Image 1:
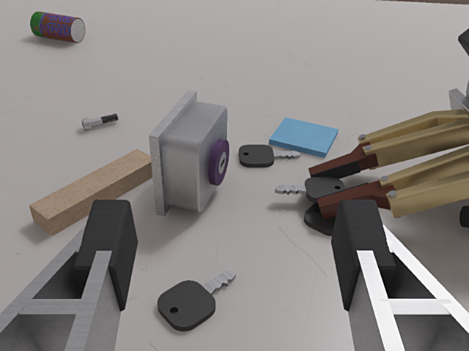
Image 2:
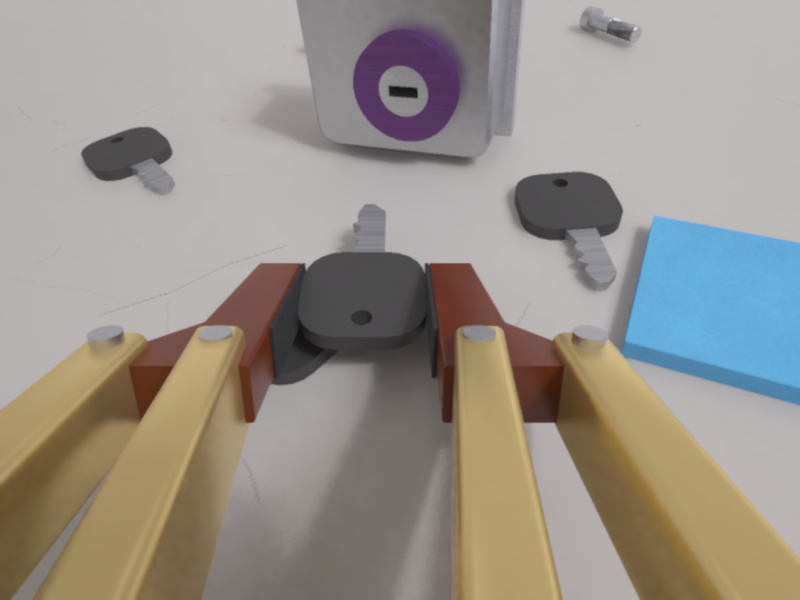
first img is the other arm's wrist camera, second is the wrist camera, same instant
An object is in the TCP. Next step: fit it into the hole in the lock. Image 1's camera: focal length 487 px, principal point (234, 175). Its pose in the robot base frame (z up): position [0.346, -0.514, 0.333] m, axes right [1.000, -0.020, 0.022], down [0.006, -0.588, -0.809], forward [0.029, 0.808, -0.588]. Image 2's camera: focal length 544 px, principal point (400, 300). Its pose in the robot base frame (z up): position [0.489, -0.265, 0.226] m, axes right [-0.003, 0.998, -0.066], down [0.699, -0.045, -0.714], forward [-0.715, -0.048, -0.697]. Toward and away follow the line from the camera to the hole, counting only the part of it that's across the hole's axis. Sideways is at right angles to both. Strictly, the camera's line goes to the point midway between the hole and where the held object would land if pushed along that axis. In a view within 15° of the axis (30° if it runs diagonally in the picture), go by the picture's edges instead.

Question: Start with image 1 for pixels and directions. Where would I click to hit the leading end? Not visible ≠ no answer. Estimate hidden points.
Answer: (274, 190)

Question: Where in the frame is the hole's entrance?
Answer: (222, 162)

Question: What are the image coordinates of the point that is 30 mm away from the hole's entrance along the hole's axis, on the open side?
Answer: (270, 172)

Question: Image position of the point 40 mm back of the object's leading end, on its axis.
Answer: (339, 189)

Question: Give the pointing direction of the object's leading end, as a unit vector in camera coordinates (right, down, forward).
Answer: [-1.00, 0.01, -0.02]

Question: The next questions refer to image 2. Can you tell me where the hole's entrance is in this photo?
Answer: (403, 91)

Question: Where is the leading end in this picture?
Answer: (370, 208)

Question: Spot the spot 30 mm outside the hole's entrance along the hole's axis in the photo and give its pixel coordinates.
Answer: (362, 147)

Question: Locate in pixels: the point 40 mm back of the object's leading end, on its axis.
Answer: (361, 329)

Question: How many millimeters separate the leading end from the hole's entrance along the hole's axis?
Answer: 33.5 mm

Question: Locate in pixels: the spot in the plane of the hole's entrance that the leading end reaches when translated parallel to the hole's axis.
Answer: (411, 141)

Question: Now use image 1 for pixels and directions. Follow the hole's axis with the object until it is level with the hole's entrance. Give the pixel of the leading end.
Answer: (223, 179)

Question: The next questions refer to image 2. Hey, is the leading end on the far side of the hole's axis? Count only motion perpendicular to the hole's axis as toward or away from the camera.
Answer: Yes

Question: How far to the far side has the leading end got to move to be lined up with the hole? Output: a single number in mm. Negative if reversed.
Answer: -10.6

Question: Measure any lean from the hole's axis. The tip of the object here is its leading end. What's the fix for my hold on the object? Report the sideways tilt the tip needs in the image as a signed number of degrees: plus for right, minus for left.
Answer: 15°

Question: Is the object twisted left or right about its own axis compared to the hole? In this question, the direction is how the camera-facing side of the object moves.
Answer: Right

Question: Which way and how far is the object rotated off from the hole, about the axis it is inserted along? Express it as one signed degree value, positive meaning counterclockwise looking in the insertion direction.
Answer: -4°

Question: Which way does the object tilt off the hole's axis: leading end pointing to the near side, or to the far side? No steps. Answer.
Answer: Far side

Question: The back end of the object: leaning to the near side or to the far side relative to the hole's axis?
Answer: Near side
